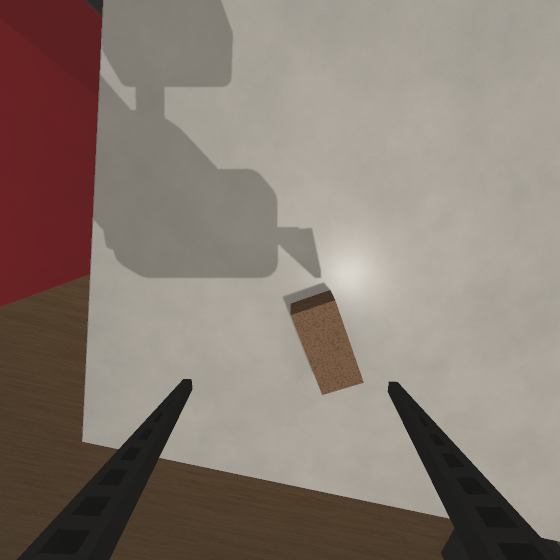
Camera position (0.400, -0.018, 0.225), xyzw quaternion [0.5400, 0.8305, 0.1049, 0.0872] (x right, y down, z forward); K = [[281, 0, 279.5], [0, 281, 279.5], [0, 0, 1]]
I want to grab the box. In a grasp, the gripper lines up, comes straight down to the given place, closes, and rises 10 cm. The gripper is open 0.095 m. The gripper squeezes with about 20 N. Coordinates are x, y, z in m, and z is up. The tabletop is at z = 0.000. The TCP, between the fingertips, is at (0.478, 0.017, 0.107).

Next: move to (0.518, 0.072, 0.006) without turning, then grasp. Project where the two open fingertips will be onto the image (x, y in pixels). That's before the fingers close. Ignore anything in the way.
(273, 370) and (381, 371)

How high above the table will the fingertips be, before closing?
0.006 m

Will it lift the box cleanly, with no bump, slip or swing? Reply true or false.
true

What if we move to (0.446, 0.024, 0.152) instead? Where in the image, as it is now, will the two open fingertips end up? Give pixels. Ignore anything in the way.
(197, 400) and (512, 404)

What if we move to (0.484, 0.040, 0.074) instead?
(241, 370) and (397, 372)
